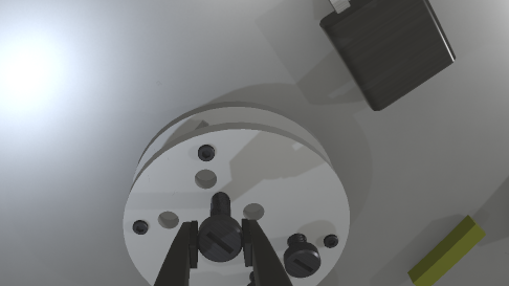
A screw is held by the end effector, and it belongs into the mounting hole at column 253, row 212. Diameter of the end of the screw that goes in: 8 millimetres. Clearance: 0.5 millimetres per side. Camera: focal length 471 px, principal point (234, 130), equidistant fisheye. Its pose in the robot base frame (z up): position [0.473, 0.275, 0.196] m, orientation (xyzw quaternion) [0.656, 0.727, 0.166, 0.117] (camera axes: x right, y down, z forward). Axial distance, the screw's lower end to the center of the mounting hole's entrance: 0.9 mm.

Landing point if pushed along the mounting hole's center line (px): (220, 199)
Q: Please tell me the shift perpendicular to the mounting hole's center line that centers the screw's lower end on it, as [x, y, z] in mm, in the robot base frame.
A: [5.1, 14.3, 0.0]
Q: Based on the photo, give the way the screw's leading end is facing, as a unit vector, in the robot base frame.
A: [0.21, 0.05, -0.98]
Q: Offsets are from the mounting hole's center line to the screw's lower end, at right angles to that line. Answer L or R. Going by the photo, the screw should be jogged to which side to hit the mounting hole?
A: R
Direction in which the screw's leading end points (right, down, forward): [-0.02, -0.19, 0.98]
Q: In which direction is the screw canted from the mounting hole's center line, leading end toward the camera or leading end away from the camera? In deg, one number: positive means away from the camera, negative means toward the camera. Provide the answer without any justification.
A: 12
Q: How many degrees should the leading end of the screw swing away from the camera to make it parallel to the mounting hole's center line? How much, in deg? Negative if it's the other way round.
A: -12
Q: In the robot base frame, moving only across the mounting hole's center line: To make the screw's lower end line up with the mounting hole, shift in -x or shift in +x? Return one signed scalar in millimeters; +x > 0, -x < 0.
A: 5.1
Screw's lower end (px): (220, 200)
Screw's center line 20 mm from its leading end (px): (220, 218)
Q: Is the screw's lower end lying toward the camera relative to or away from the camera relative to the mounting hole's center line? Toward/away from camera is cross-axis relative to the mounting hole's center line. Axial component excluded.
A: Toward
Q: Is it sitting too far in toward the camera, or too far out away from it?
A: Too far in toward the camera
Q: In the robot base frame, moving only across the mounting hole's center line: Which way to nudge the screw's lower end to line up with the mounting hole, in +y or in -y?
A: +y
